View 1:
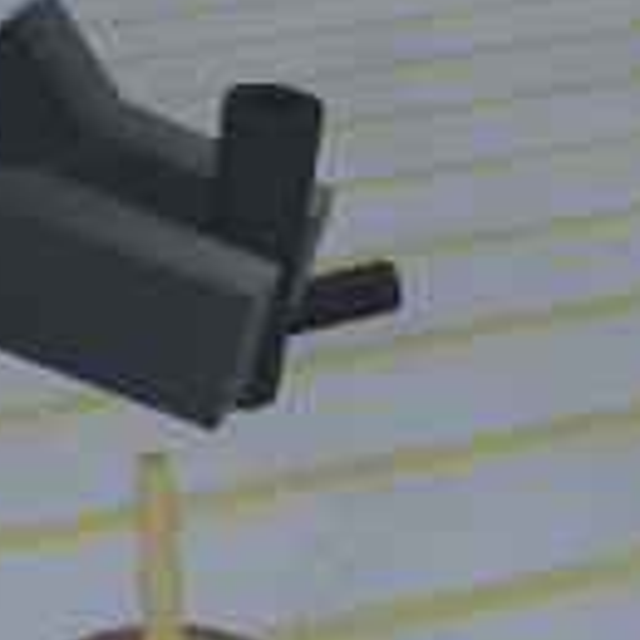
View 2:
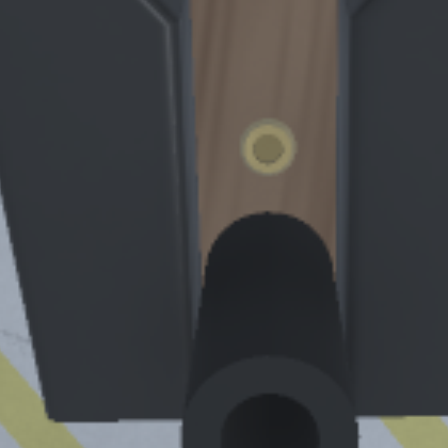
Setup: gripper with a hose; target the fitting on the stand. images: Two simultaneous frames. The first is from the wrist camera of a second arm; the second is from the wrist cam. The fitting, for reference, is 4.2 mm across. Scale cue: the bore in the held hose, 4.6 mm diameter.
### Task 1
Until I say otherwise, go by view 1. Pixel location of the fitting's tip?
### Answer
(153, 459)
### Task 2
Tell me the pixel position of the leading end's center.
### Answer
(230, 387)
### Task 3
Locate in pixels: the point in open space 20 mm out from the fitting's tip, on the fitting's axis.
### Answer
(141, 259)
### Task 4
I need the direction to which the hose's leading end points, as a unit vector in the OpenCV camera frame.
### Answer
[-0.08, 0.91, 0.40]
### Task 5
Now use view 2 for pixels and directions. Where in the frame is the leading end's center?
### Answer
(269, 273)
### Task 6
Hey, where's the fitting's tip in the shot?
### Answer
(267, 149)
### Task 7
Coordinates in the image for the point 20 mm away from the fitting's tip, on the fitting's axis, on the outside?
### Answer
(268, 156)
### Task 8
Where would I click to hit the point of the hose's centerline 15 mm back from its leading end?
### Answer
(269, 351)
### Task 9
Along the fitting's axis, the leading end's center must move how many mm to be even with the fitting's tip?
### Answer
8.7 mm
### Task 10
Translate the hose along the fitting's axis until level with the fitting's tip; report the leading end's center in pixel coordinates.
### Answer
(268, 259)
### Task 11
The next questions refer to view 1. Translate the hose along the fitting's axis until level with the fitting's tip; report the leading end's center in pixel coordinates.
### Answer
(233, 474)
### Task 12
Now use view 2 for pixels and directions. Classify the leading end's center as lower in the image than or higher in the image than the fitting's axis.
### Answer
lower
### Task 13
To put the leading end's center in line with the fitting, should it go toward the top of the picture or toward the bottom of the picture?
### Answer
up
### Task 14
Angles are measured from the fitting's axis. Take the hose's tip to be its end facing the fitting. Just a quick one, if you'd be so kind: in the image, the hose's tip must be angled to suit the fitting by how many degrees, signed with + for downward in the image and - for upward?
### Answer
+10°
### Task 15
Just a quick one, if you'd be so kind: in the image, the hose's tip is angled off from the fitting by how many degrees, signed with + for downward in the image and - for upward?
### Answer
-10°
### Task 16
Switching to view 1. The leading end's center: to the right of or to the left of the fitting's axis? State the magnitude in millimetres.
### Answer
7.2 mm right
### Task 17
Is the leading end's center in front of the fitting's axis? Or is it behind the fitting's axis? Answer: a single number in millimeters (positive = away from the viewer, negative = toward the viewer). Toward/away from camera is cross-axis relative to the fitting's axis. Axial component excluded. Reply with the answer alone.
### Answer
-2.8
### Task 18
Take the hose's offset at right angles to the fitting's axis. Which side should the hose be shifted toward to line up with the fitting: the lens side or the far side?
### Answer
the far side
